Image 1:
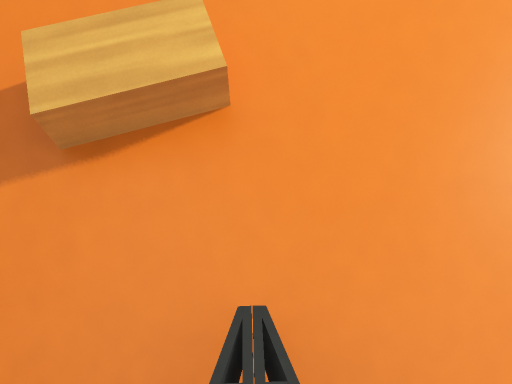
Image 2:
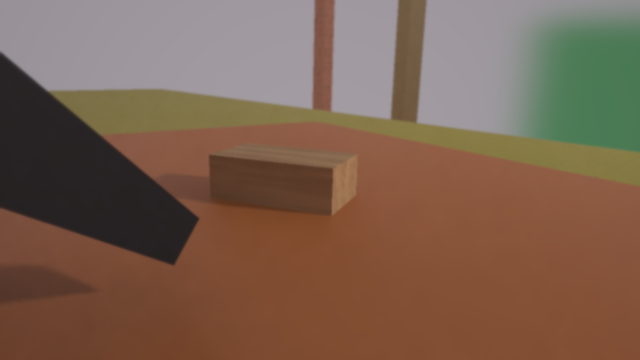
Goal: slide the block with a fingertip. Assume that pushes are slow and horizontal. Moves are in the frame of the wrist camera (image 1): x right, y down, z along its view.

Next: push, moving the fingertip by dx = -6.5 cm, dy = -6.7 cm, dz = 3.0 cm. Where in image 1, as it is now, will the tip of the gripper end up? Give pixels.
(44, 77)

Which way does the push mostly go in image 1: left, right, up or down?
up

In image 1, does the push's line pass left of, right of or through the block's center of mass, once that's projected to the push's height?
Left of it

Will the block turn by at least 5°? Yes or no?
Yes
